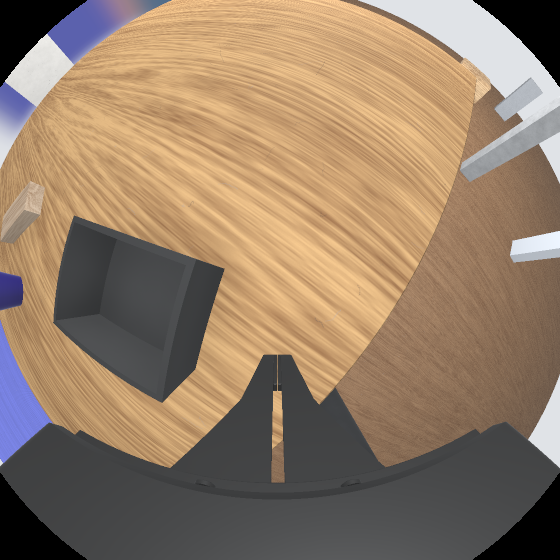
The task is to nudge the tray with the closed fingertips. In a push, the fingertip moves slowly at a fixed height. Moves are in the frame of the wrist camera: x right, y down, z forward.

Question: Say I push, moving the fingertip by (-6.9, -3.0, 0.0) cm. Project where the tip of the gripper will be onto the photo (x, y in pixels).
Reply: (176, 310)

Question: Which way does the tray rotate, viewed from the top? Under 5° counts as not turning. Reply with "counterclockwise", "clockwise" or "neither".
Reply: neither
